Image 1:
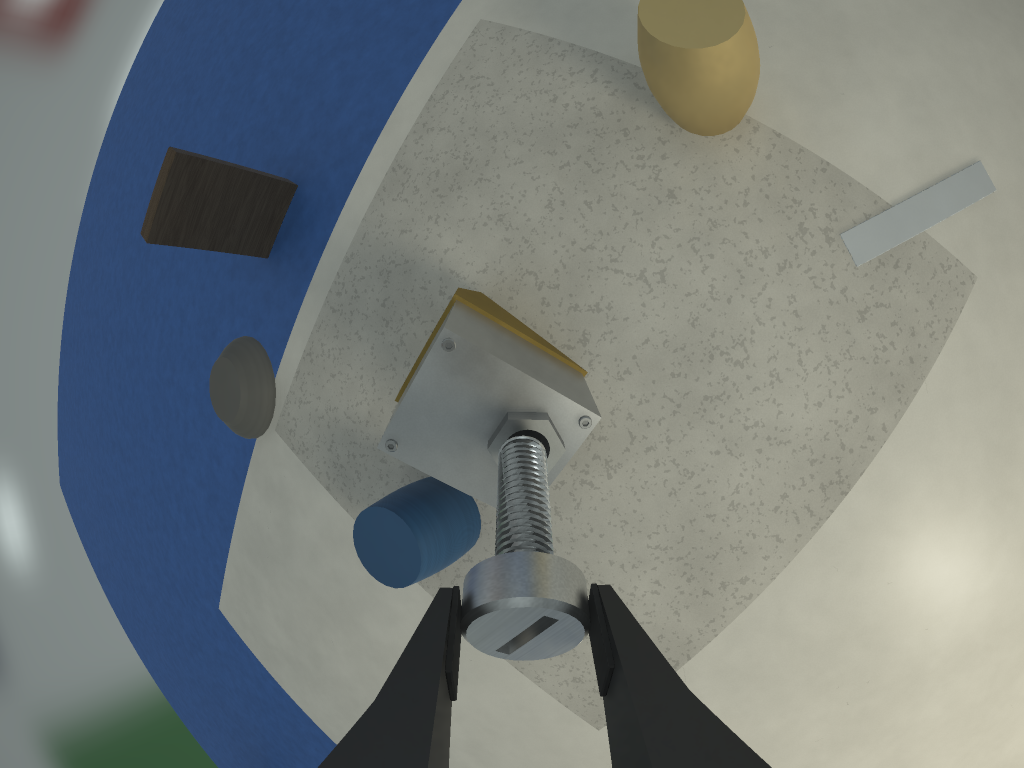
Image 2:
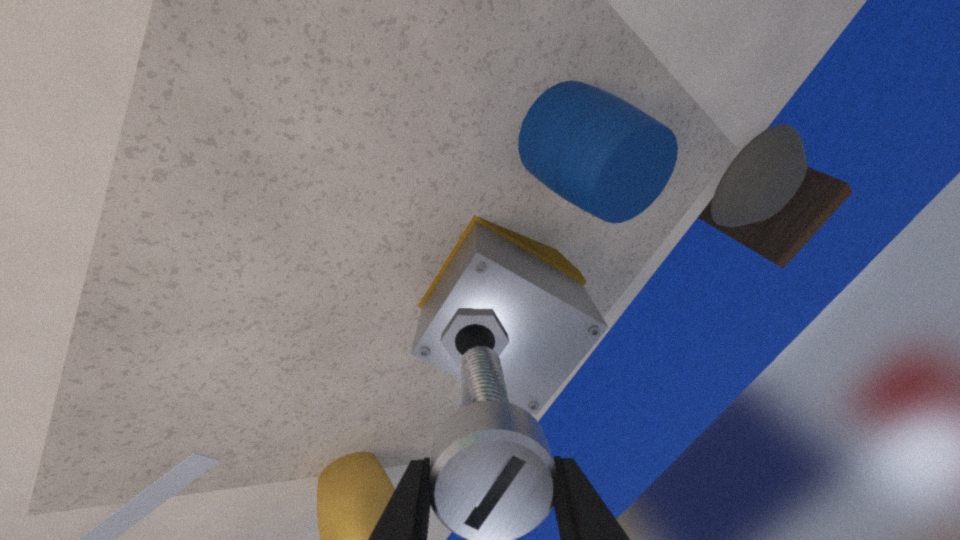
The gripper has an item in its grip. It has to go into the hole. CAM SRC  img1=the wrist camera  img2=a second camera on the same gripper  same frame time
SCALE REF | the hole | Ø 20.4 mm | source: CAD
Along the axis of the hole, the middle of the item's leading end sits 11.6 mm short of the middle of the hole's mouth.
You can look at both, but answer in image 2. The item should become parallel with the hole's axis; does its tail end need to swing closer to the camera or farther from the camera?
farther
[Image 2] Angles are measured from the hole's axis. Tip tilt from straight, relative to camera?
10° away from the camera.
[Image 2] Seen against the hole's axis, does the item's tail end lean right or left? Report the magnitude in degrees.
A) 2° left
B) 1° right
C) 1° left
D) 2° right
D
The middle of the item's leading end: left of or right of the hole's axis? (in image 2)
right
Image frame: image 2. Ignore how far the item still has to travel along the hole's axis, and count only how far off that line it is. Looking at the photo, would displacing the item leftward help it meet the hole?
Yes
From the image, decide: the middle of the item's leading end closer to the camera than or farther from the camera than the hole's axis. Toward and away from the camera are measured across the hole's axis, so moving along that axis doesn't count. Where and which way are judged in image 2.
farther
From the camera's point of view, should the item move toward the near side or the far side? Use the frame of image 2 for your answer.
Toward the near side.
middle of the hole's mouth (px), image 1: (526, 450)
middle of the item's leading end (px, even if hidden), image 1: (522, 453)
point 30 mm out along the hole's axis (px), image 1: (530, 488)
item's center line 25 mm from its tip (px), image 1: (523, 495)
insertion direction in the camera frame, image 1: [-0.02, -0.37, 0.93]
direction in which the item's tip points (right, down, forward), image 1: [0.00, -0.52, 0.85]
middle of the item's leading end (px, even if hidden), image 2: (480, 364)
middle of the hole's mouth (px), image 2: (475, 341)
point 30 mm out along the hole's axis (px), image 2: (475, 378)
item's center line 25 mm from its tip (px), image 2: (483, 390)
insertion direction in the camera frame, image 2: [-0.02, -0.37, 0.93]
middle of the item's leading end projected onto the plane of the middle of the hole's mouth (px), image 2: (479, 350)
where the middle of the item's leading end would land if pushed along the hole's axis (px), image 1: (521, 439)
